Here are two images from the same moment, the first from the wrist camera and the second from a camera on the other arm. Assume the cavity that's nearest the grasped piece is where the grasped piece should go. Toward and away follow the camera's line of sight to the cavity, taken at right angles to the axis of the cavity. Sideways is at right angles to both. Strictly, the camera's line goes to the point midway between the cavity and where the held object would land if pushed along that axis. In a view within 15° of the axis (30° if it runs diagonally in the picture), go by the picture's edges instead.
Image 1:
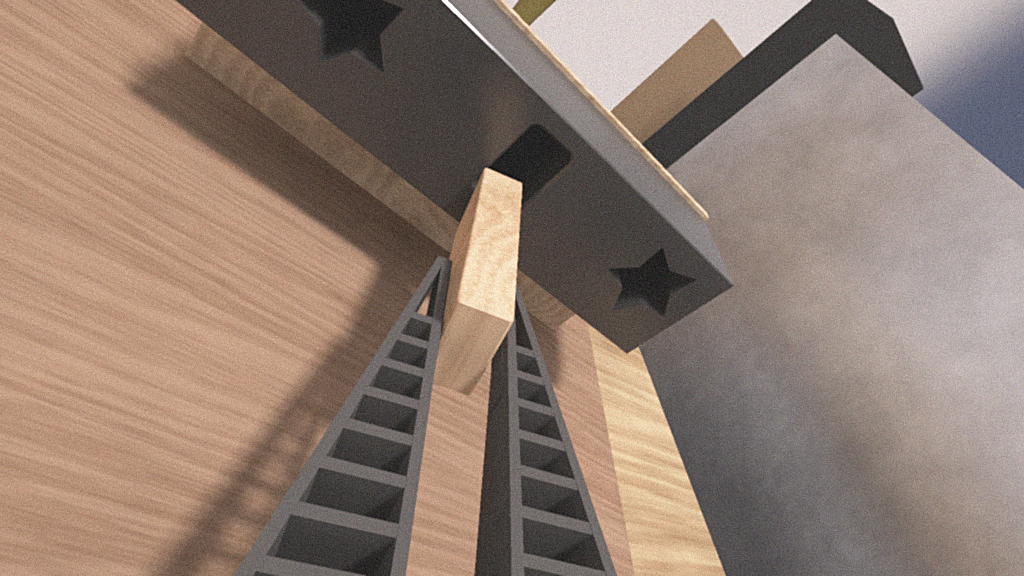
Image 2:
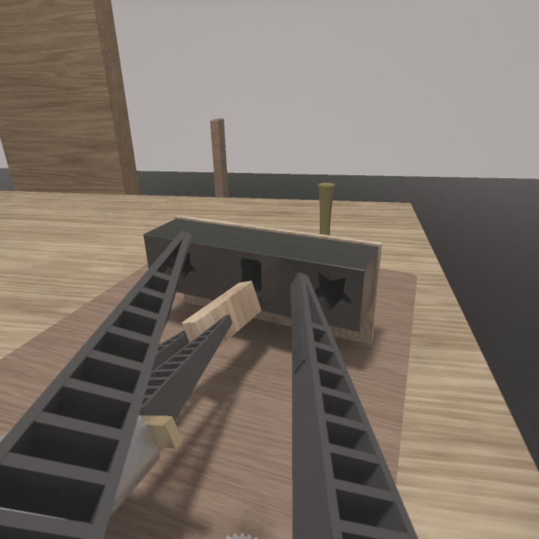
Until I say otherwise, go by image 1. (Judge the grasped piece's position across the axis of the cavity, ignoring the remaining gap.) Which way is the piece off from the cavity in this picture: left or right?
left
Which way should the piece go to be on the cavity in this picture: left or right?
right
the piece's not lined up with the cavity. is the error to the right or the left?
to the left
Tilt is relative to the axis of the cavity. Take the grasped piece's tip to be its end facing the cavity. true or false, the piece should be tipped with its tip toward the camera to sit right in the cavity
true
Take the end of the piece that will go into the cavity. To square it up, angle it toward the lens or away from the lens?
Toward the lens
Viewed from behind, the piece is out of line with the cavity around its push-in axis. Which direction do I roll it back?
Clockwise
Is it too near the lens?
No
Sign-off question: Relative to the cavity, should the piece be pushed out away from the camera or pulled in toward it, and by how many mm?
In toward the camera, 12 mm
